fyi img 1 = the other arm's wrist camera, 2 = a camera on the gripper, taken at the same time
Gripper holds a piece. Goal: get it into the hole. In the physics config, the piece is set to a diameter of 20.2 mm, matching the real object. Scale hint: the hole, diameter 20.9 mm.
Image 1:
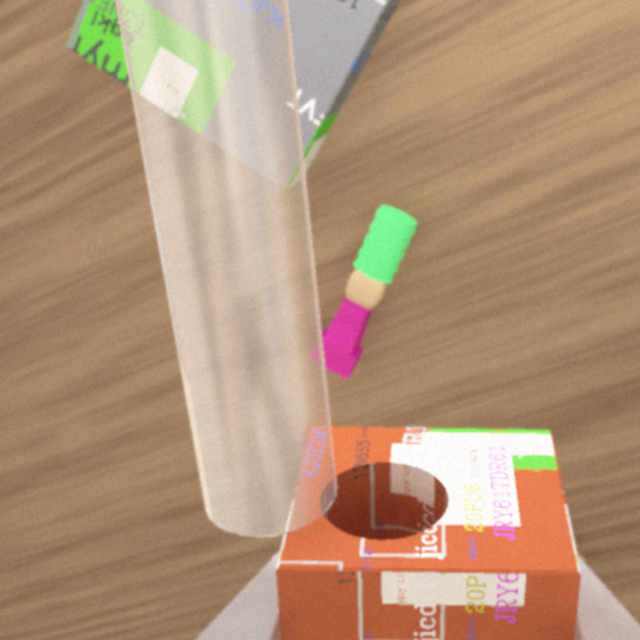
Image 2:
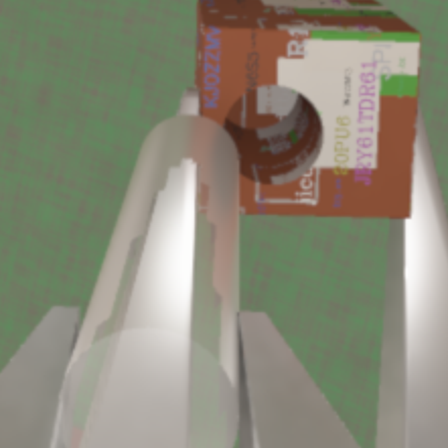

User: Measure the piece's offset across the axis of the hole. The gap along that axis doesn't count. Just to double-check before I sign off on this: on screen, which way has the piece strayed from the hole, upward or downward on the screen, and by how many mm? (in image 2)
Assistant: Downward, 4.8 mm
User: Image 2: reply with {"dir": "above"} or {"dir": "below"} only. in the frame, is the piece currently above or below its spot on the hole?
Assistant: {"dir": "below"}
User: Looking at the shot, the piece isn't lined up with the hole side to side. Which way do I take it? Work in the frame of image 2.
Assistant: Right
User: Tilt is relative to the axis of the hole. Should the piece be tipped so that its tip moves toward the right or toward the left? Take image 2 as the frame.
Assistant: Its tip should move toward the left.
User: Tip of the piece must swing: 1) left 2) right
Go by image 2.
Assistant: 1
